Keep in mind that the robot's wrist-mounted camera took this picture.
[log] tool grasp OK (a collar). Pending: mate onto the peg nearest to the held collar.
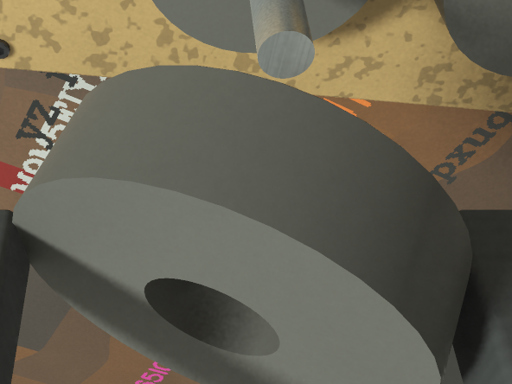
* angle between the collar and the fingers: 26°
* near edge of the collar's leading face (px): [212, 64]

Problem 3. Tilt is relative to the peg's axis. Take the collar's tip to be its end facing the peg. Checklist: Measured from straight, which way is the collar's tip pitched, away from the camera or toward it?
The tip is pitched 8° toward the camera.

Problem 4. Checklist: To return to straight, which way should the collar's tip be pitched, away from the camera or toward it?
The tip should be pitched 8° away from the camera.

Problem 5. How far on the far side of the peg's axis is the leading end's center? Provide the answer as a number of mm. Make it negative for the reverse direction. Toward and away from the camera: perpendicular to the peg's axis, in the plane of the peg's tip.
-1.5

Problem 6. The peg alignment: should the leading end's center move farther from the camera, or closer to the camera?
farther
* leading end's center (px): [256, 213]
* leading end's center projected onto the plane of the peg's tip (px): [239, 53]
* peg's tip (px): [286, 55]

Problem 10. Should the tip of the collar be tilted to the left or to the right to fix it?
The tip should be tilted to the left.

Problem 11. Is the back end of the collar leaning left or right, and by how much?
Left, 26°
